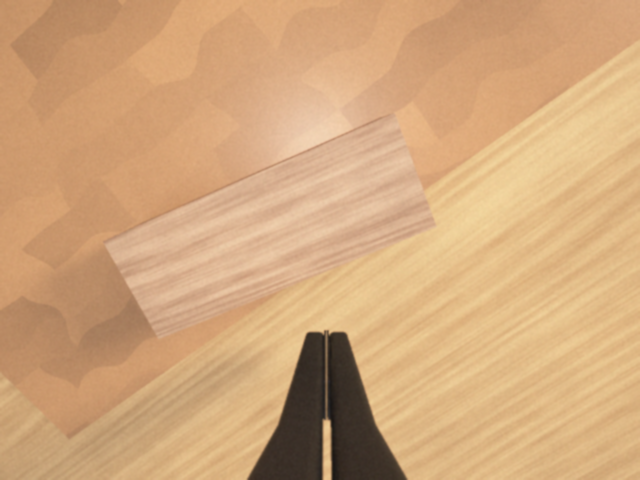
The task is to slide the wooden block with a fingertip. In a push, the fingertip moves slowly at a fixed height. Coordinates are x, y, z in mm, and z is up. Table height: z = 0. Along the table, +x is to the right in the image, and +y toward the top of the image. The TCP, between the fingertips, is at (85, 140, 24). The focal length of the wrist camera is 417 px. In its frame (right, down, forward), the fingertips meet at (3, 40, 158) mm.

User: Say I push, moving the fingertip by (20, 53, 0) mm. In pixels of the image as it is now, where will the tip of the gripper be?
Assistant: (383, 207)

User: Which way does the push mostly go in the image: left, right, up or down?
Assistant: up

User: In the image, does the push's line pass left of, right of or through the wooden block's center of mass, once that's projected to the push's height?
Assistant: Right of it

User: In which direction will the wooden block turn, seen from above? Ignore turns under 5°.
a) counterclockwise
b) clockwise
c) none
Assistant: a

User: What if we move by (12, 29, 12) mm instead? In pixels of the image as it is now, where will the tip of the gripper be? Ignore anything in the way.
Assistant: (364, 284)

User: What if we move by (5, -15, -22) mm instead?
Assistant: (337, 353)
